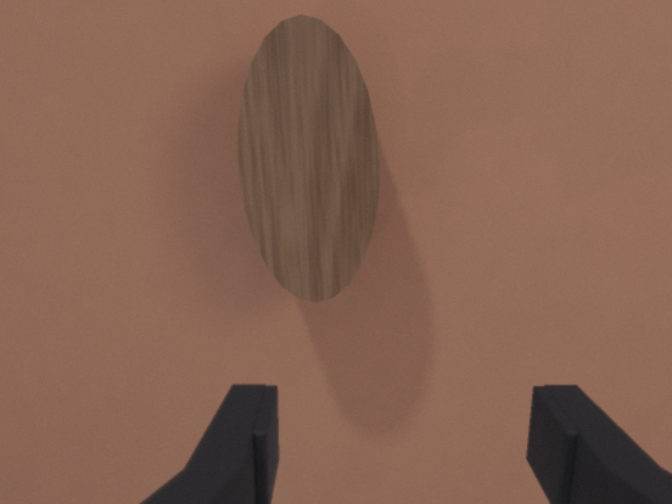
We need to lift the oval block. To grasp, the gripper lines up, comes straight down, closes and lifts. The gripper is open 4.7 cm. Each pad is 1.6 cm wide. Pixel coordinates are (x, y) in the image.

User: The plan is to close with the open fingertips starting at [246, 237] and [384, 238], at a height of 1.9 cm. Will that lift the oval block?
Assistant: Yes.
